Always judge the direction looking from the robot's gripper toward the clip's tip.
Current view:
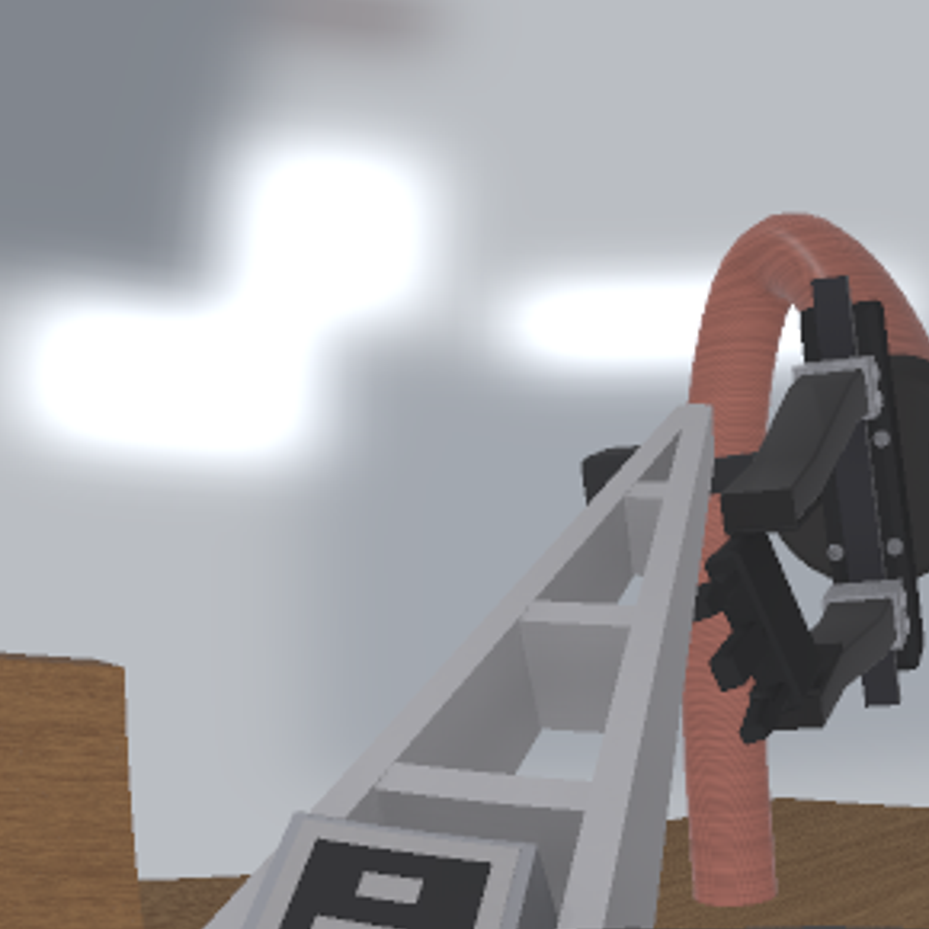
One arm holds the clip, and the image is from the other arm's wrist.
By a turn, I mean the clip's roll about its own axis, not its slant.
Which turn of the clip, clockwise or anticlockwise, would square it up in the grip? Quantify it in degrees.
anticlockwise, 15.3 deg
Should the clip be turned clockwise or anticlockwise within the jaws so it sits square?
anticlockwise
